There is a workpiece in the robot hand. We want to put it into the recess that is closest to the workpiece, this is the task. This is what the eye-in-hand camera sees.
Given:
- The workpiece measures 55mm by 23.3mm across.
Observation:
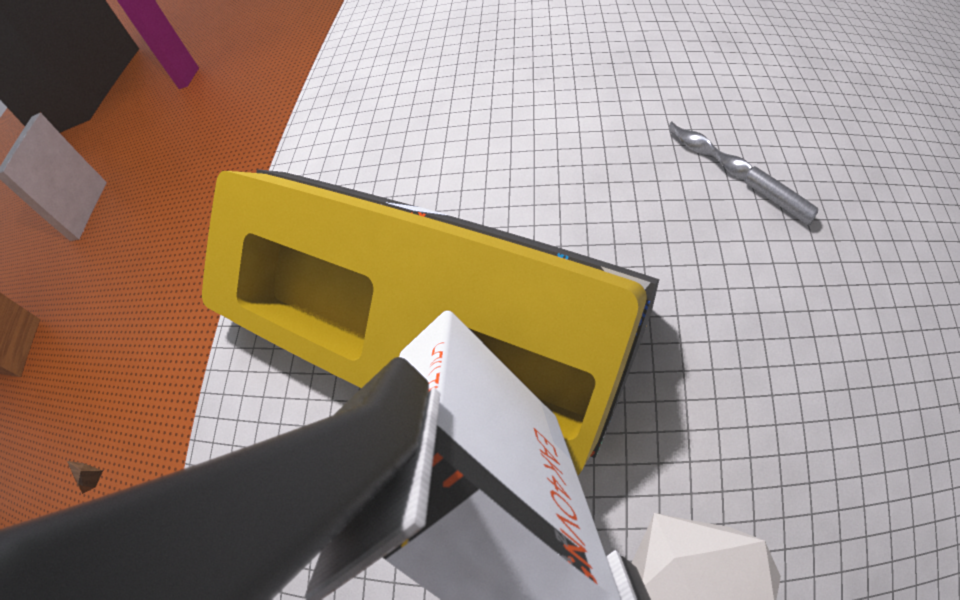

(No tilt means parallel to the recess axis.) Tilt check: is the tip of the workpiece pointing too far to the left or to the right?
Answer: left

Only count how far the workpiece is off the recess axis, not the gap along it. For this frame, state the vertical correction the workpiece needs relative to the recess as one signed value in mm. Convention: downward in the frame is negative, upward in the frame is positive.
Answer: -1.4 mm

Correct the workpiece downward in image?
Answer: Yes

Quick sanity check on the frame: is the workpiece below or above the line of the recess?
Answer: Above

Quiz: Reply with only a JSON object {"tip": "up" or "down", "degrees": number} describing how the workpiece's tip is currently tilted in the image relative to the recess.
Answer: {"tip": "up", "degrees": 5}

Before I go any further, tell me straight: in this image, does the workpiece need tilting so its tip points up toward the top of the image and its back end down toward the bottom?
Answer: No

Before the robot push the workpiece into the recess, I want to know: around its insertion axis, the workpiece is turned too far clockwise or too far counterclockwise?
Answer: Too far clockwise

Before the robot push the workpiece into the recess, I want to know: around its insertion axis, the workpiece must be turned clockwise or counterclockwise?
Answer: Counterclockwise

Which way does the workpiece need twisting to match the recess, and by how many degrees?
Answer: Counterclockwise, 33°

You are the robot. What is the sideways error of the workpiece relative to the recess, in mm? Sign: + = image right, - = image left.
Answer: -4.8 mm

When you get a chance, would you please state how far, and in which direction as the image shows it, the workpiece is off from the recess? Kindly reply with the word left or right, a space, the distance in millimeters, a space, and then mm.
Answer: left 4.8 mm
